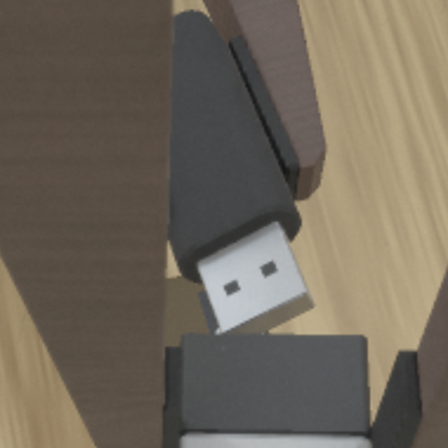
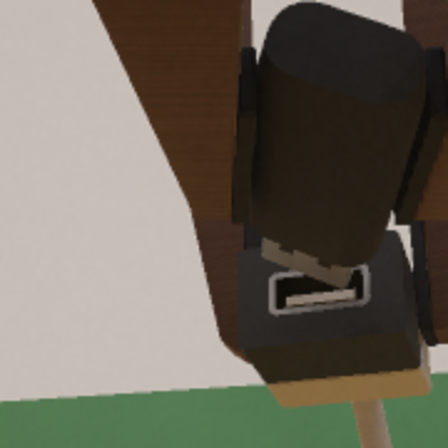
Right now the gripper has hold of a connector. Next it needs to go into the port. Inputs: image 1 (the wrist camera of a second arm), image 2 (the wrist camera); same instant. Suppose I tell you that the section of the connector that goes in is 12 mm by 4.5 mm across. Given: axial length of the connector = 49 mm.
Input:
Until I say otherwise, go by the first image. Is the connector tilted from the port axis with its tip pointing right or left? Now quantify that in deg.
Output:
Right, 17°
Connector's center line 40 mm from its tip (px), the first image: (181, 95)
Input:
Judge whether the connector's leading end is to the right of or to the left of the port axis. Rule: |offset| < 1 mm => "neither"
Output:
neither
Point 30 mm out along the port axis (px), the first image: (264, 169)
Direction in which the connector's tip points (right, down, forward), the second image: [0.05, 0.42, 0.91]
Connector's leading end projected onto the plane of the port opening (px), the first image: (269, 357)
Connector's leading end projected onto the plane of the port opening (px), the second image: (317, 277)
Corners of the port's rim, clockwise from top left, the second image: (274, 279), (362, 267), (364, 299), (274, 310)
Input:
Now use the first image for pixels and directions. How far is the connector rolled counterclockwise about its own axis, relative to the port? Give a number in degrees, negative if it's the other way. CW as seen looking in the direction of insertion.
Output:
-24
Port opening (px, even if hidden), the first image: (267, 363)
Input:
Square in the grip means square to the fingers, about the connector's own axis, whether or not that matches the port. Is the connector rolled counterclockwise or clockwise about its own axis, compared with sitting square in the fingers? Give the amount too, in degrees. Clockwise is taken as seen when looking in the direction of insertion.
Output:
Clockwise, 24°
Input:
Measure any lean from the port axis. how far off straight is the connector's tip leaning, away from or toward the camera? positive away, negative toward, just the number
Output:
-2°
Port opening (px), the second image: (318, 289)
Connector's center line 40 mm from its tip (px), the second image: (336, 102)
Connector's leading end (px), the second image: (308, 260)
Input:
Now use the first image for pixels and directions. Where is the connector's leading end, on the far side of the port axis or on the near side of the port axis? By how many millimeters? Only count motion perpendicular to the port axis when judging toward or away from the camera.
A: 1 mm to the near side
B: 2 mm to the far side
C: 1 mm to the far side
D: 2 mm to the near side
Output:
D
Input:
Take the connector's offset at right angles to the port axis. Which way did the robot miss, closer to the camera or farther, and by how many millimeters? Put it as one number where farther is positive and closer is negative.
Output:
-2 mm
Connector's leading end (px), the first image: (269, 321)
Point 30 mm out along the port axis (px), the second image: (260, 177)
